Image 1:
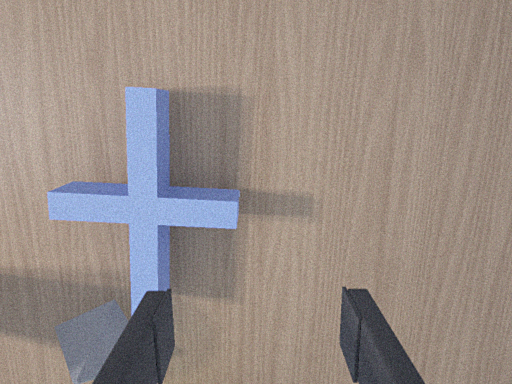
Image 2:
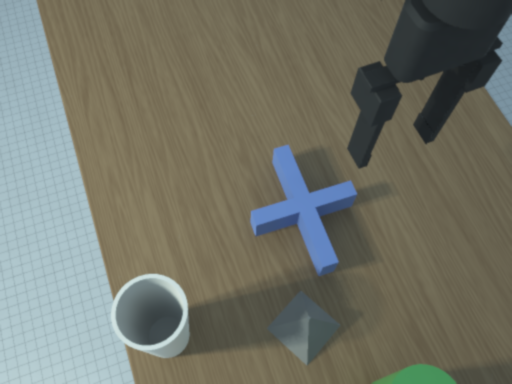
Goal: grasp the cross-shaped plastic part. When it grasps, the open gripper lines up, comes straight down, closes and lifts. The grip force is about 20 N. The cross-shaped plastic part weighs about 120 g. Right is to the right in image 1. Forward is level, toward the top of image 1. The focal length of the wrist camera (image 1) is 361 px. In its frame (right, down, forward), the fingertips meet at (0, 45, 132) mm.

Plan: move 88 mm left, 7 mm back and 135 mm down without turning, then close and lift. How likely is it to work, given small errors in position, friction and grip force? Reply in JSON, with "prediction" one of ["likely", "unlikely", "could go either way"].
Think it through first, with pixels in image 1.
Open fingertips: (93, 220) and (177, 219)
Their height above the table: -7 mm
Way in: a finger hits the cross-shaped plastic part at (164, 221).
Answer: {"prediction": "unlikely"}
